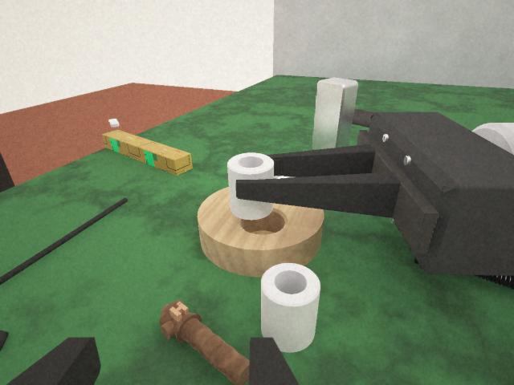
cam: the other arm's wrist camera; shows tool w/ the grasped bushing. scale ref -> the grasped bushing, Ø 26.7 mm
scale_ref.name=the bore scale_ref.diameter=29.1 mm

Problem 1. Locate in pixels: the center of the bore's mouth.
(262, 219)

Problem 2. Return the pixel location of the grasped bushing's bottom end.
(251, 207)

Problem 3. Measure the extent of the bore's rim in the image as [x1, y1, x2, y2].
[240, 207, 284, 232]

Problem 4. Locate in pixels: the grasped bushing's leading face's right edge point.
(273, 206)

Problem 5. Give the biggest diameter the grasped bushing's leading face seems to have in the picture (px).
43

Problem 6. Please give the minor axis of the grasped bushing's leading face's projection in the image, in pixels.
24

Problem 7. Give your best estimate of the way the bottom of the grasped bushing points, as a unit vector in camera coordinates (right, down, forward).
[0.01, 0.84, 0.54]

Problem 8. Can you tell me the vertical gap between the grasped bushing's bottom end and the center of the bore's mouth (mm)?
11

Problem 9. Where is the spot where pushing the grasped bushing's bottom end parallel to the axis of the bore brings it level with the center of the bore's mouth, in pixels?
(252, 222)

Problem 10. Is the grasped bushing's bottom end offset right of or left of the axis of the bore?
Left

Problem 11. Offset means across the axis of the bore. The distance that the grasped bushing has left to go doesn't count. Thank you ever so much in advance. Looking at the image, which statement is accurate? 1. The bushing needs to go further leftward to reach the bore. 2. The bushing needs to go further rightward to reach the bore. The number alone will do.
2

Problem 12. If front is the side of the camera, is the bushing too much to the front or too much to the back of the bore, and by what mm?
Too much to the front, 3 mm.

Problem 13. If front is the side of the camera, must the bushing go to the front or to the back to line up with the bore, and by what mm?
To the back, 3 mm.

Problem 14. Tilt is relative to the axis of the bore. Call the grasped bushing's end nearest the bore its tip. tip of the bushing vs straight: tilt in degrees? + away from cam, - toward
+3°

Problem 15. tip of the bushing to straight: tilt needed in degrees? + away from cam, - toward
-3°

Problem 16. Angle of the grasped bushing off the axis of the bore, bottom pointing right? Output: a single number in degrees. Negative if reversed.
0
